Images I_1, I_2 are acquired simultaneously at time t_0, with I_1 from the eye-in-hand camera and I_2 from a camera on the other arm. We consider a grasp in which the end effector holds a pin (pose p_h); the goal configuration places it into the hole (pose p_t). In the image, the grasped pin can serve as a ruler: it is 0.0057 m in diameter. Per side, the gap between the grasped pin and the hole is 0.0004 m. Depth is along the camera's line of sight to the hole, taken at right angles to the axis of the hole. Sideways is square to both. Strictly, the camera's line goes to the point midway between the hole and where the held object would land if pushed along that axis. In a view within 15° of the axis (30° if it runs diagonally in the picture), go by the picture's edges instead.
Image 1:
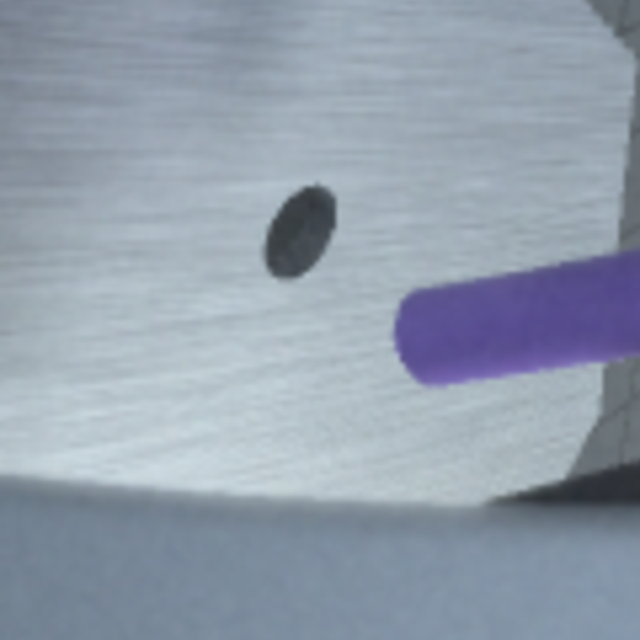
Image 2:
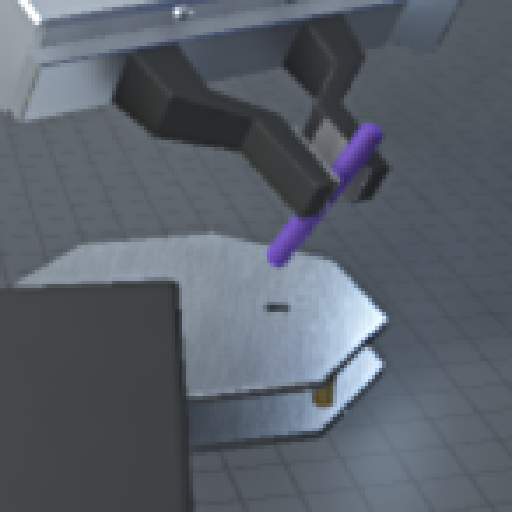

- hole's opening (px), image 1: (301, 233)
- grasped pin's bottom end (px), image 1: (414, 340)
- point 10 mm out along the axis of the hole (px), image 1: (425, 302)
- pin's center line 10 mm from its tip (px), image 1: (559, 316)
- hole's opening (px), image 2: (277, 308)
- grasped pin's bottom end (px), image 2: (272, 261)
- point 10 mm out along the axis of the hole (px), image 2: (279, 269)
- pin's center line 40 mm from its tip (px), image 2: (373, 131)
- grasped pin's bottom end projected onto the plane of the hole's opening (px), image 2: (270, 304)
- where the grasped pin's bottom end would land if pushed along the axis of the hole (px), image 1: (275, 259)
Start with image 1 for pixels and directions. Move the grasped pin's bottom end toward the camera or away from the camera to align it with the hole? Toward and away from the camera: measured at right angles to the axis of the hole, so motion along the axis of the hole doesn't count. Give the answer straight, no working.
away
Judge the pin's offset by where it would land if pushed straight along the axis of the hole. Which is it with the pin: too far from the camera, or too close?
Too close to the camera, 1 mm.
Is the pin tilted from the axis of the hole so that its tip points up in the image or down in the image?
down
